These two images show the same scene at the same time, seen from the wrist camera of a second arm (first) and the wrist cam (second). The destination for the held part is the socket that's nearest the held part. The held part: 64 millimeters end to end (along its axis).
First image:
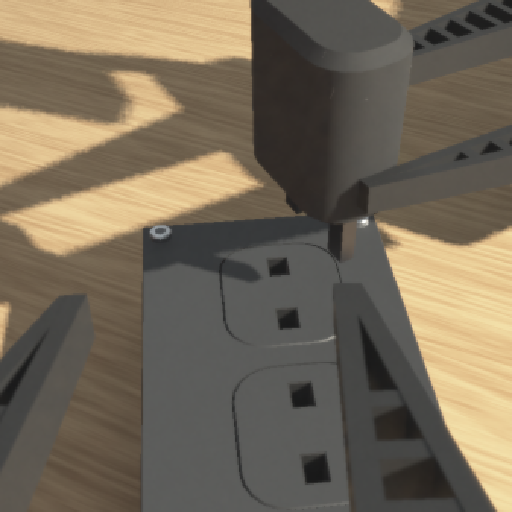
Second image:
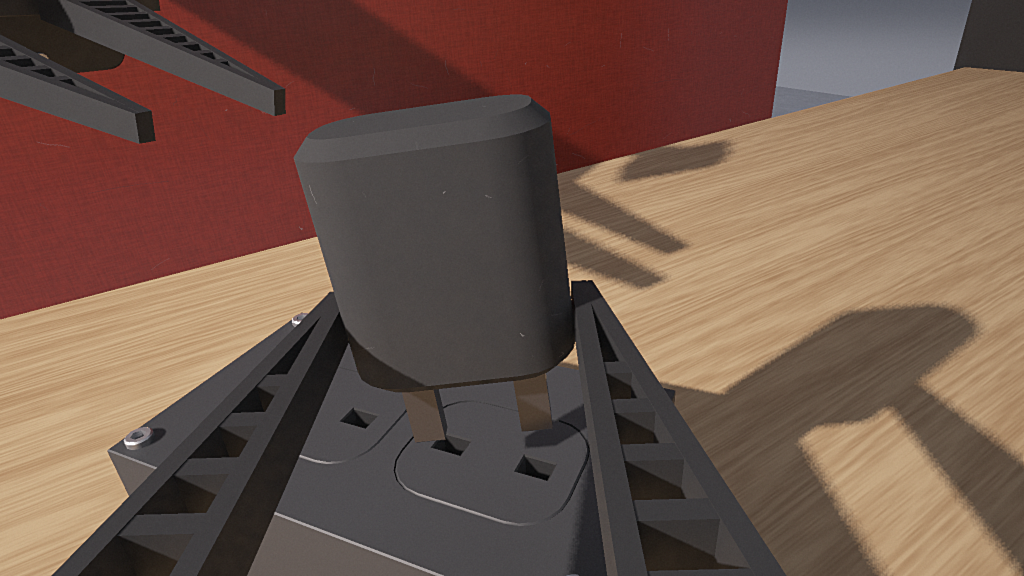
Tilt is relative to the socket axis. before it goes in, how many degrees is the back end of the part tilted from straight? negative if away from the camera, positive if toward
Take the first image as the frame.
+5°
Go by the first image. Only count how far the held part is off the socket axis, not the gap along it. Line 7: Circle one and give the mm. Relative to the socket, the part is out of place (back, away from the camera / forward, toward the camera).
Back, away from the camera, 6 mm
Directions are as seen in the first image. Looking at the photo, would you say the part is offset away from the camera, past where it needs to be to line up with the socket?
Yes
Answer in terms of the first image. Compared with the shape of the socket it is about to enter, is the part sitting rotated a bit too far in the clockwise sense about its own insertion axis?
No
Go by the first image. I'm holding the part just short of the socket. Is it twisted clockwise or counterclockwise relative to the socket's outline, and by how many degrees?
Counterclockwise, 23 degrees.
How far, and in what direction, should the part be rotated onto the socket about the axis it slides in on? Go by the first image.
23 degrees clockwise
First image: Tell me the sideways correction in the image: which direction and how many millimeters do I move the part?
Left, 9 mm
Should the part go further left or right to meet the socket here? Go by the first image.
left
